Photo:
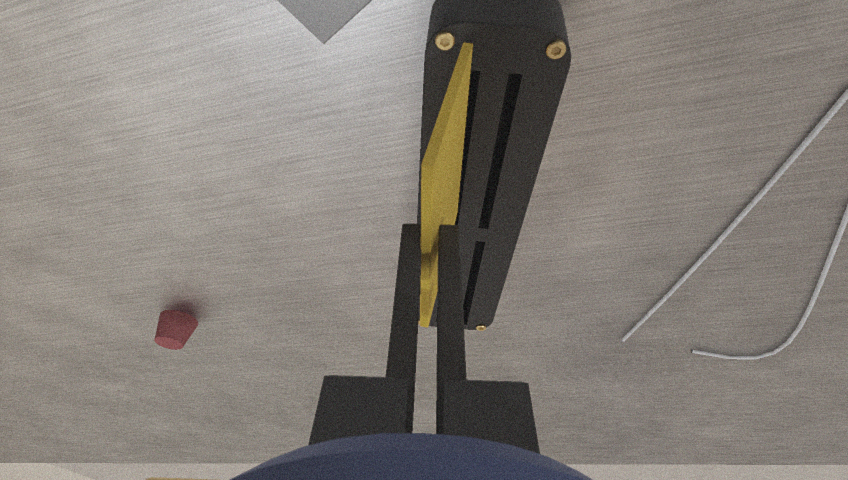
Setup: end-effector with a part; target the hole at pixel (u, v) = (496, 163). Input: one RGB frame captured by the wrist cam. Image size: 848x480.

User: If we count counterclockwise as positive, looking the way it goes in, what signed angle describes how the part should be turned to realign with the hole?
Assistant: -2°
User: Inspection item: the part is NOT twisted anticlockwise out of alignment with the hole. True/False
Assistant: False
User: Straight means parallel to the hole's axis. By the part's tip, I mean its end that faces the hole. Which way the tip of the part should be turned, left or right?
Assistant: It should be turned to the left.
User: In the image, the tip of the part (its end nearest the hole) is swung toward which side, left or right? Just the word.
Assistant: right
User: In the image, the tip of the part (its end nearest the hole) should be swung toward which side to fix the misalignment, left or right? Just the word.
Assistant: left
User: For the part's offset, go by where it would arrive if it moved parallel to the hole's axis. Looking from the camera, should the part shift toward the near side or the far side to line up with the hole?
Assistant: Far side
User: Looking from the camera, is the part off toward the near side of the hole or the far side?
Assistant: Near side
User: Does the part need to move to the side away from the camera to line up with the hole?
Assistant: Yes
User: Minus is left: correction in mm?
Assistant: 12 mm
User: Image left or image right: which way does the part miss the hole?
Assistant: Image left
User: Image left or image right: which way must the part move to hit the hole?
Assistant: Image right
